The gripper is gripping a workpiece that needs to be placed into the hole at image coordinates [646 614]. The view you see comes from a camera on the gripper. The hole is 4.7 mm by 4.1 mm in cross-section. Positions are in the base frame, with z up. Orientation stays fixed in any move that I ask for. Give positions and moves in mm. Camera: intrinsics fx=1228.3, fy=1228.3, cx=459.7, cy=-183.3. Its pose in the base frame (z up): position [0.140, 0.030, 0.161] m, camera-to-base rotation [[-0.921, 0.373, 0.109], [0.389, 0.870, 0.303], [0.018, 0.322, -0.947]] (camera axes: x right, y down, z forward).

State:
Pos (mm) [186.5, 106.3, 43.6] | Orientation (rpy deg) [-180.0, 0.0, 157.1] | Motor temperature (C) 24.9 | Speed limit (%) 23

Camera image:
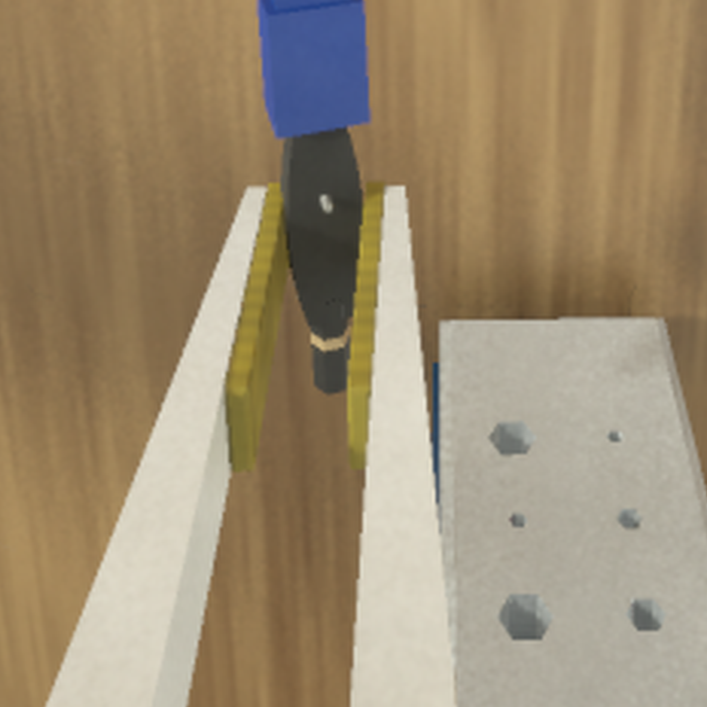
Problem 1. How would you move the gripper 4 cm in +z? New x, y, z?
[186.5, 106.3, 83.6]

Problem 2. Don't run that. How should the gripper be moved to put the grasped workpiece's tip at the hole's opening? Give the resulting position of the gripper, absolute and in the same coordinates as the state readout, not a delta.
[163.7, 145.5, 51.4]
